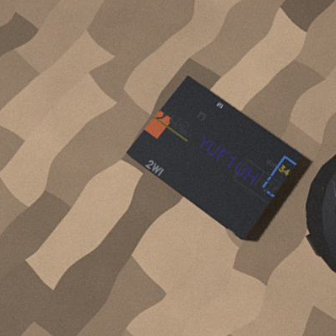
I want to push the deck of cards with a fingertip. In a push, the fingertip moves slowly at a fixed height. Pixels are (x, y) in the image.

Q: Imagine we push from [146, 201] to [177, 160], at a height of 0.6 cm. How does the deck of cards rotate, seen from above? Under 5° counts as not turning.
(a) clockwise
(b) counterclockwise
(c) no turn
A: a
